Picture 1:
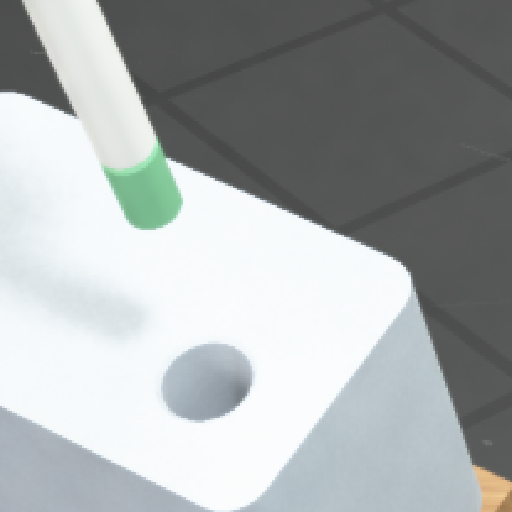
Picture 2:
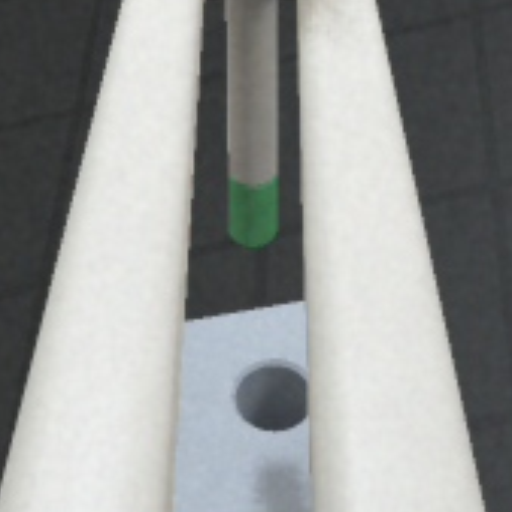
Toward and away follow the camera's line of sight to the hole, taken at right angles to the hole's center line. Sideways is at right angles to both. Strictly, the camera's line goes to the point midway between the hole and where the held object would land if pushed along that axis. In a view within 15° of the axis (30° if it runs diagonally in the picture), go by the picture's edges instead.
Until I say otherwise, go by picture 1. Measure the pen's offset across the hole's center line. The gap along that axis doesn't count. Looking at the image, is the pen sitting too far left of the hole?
No

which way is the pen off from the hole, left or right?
right

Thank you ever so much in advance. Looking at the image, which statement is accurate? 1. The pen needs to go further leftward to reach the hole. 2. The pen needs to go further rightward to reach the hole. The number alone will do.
1

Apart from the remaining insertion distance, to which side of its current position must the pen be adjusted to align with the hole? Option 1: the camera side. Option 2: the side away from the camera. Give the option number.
1

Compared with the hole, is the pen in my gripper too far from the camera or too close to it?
It's too far from the camera.

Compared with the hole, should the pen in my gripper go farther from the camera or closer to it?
It should go closer to the camera.
